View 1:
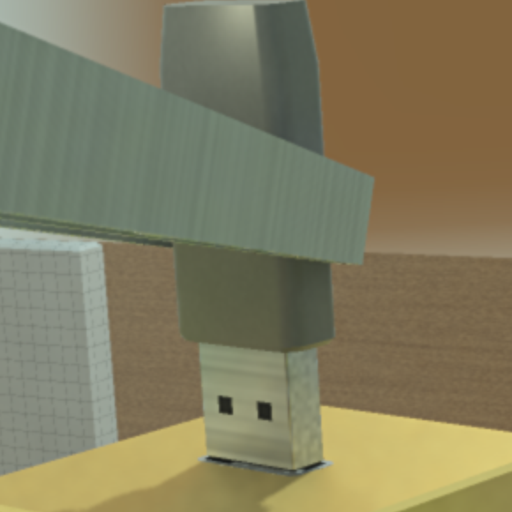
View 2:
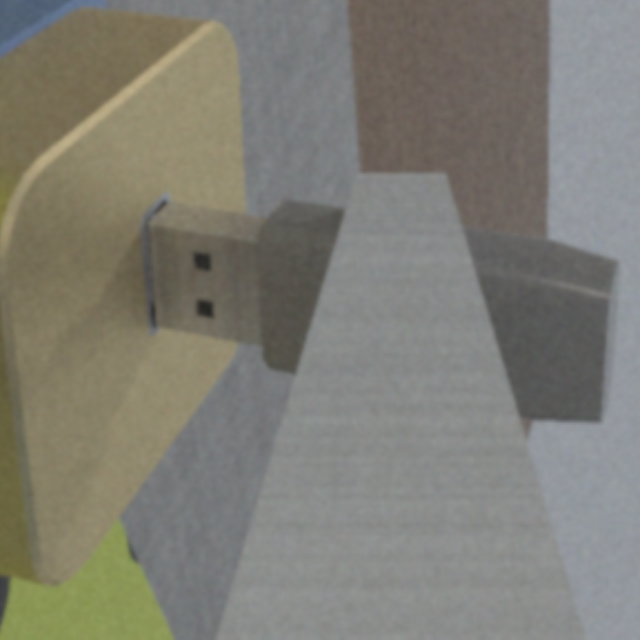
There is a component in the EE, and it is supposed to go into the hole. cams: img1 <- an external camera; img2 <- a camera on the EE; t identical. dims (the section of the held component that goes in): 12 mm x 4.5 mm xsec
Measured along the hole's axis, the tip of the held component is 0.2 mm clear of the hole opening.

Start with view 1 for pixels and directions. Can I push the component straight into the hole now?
Yes. It's lined up and straight, so push it straight in.
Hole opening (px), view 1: (264, 461)
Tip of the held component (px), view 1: (264, 459)
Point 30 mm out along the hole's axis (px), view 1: (244, 158)
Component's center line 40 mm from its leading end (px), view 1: (236, 51)
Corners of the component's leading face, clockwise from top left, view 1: (205, 457), (236, 447), (325, 462), (293, 472)
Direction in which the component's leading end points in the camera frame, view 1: [0.07, 0.98, 0.20]
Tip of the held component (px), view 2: (160, 264)
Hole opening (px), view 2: (159, 264)
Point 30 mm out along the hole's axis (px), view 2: (451, 313)
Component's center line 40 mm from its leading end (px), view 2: (559, 333)
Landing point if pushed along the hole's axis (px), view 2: (159, 264)
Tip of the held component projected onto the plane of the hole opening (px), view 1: (264, 461)
